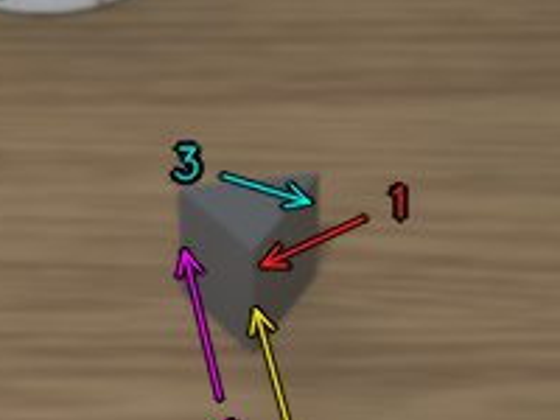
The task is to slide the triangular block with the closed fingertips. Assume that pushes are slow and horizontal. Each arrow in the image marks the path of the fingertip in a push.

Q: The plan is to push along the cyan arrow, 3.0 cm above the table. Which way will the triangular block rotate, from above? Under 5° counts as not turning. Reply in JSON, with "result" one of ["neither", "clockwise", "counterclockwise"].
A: {"result": "clockwise"}
